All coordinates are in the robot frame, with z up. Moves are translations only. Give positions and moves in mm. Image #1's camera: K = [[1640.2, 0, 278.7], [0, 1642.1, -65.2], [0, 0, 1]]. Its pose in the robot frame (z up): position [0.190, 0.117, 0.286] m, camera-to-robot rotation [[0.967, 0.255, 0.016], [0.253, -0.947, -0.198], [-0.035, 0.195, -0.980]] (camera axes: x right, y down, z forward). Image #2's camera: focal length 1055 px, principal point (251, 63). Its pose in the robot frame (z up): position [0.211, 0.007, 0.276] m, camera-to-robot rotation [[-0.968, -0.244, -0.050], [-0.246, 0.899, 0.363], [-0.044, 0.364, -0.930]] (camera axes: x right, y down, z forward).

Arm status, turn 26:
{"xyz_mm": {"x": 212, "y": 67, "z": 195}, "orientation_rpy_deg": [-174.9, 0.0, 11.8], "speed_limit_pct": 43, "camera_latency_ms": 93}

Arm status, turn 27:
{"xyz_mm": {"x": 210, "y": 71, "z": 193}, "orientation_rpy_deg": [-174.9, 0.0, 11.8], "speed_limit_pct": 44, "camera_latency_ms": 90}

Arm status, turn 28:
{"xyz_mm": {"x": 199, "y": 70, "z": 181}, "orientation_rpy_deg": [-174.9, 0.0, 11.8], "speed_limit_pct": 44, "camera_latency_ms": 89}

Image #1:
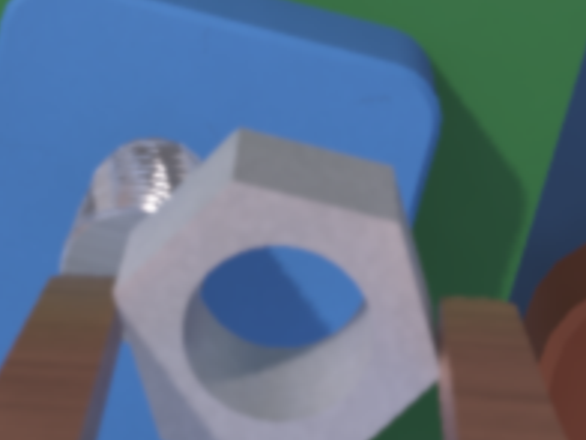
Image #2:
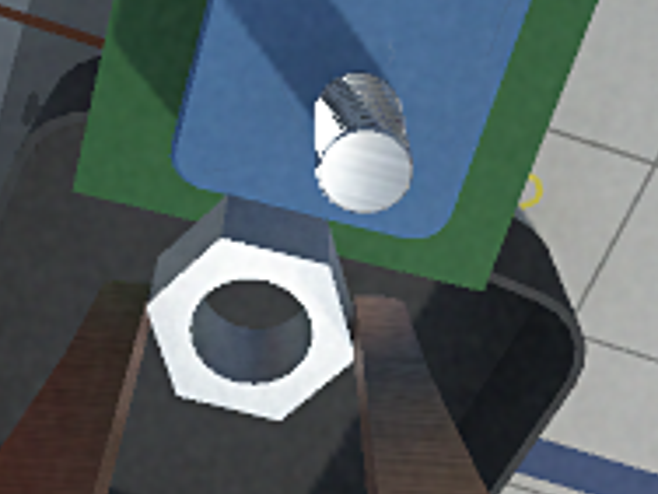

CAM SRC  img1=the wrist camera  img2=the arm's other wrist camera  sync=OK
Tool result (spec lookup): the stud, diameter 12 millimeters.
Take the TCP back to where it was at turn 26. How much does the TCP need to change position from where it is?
{"x": 13, "y": -3, "z": 14}
